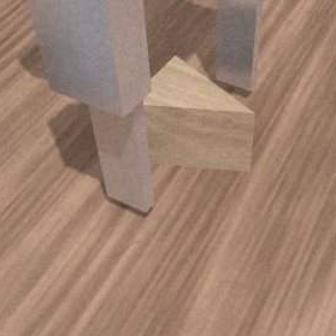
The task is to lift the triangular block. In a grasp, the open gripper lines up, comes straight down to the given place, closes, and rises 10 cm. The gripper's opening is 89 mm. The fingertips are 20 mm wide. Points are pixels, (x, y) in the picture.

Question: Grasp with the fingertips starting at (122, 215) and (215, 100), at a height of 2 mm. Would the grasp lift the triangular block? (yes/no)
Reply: yes
